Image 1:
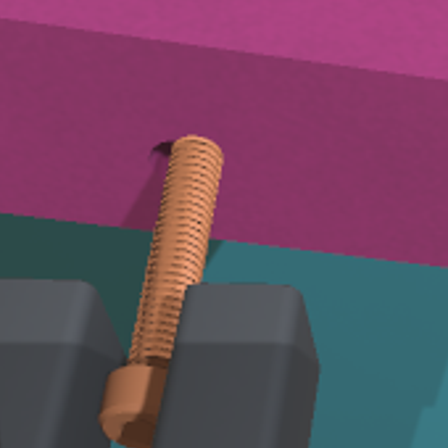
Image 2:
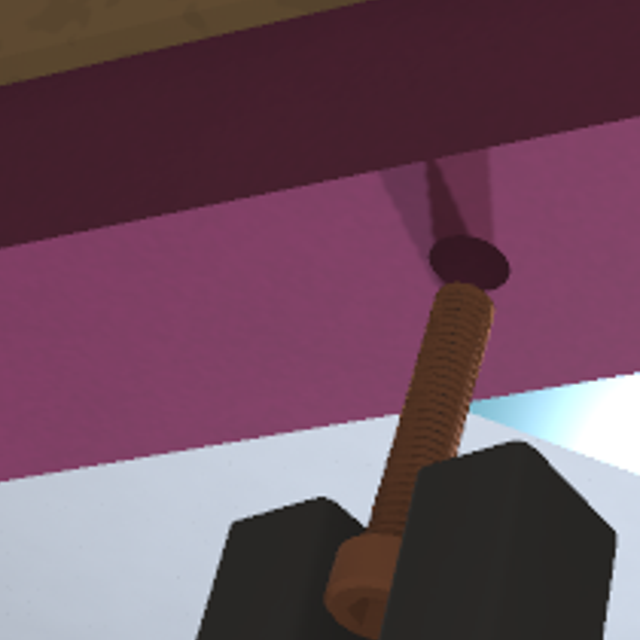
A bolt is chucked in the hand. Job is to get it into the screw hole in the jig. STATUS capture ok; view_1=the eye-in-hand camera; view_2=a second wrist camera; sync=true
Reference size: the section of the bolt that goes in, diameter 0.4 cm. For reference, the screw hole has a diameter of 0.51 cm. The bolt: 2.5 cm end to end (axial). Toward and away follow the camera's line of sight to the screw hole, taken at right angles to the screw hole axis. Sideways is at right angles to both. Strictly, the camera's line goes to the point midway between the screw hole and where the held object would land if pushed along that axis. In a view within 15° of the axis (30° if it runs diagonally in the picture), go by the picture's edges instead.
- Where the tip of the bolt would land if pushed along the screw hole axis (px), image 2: (467, 293)
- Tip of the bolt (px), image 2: (465, 303)
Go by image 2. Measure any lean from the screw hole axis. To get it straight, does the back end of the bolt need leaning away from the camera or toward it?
Away from the camera
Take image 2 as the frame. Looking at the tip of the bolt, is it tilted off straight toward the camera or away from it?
Away
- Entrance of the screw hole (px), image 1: (182, 164)
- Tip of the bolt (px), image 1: (197, 151)
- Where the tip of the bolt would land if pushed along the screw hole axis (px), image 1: (199, 144)
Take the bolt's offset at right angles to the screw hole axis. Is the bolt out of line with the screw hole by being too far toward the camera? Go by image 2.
No
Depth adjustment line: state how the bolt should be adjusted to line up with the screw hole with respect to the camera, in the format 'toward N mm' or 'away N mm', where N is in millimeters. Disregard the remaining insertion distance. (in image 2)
toward 2.8 mm
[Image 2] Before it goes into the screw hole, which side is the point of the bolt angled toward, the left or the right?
It's angled toward the right.
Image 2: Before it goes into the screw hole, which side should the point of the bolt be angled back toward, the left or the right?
It should be angled back toward the left.
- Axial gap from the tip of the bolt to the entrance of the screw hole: 0.8 mm
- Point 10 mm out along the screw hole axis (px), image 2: (445, 383)
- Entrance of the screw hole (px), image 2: (469, 264)
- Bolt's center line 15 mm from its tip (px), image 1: (167, 310)
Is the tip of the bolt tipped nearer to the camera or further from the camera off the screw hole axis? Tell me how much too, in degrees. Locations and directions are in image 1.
3° nearer
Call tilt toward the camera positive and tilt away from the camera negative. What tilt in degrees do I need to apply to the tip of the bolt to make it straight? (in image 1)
-3°
